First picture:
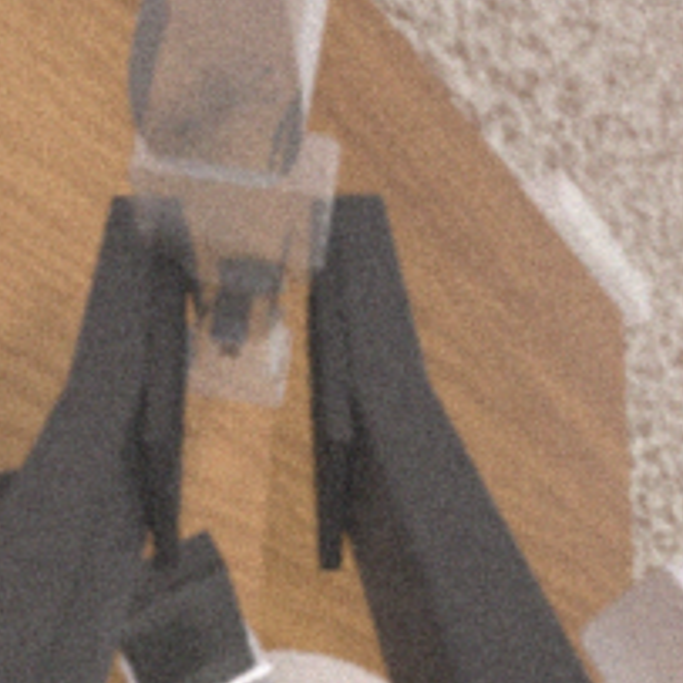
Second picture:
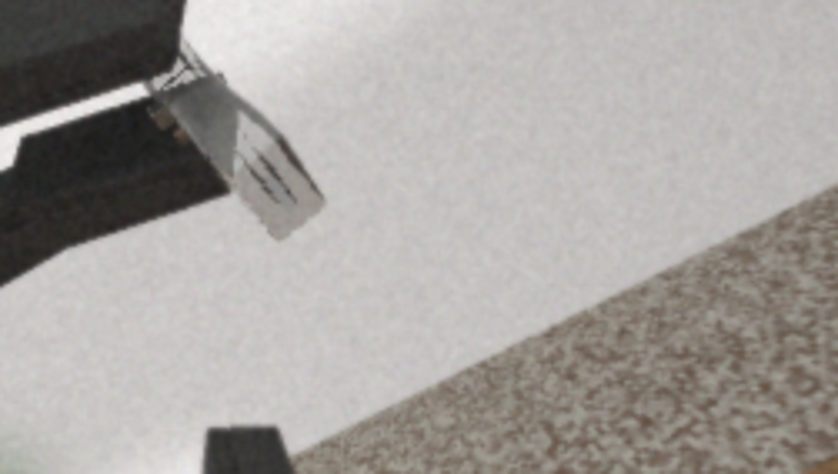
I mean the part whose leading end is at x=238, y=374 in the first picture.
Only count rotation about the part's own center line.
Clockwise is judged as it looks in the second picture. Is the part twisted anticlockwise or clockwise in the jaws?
anticlockwise
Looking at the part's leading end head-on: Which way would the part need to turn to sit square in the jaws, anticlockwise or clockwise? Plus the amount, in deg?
10° clockwise
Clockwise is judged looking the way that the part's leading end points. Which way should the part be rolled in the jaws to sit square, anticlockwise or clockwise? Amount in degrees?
10° anticlockwise
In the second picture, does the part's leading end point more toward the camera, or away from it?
toward
